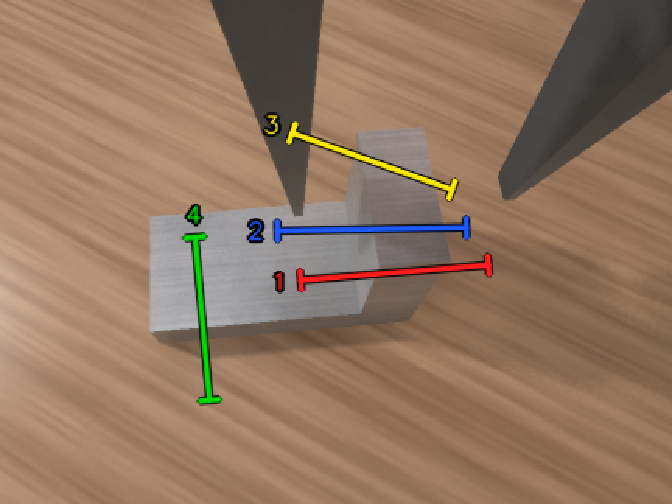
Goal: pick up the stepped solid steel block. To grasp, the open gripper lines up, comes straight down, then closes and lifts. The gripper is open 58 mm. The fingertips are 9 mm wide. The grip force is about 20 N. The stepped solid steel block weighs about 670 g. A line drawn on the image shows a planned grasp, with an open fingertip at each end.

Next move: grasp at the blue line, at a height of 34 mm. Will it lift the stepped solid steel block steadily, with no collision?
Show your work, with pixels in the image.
Open fingertips: [277, 230] and [466, 227]
Way in: clear.
The fingers overlap it by 24 mm from their tips.
Width at the pads: 18 mm
Once gripped, the pads press on it head-on.
Weight: about 670 g
Center of mass: [317, 254], 21 mm horizontally from the middle of where it's gripped
The pads can hold that.
Answer: Yes
